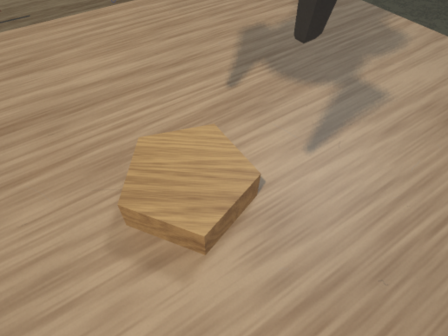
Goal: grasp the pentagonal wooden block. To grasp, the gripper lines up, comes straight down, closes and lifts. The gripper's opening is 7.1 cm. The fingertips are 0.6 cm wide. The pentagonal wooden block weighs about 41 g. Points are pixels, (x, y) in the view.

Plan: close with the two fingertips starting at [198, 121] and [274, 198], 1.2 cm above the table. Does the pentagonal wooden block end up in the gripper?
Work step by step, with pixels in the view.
Way in: clear.
The fingers overlap it by 0.8 cm from their tips.
Width at the pads: 4.7 cm
Once gripped, the pads press on it about 20° from head-on.
Weight: about 41 g
Center of mass: [188, 181], 3.0 cm horizontally from the middle of where it's gripped
The pads can hold that.
Answer: Yes
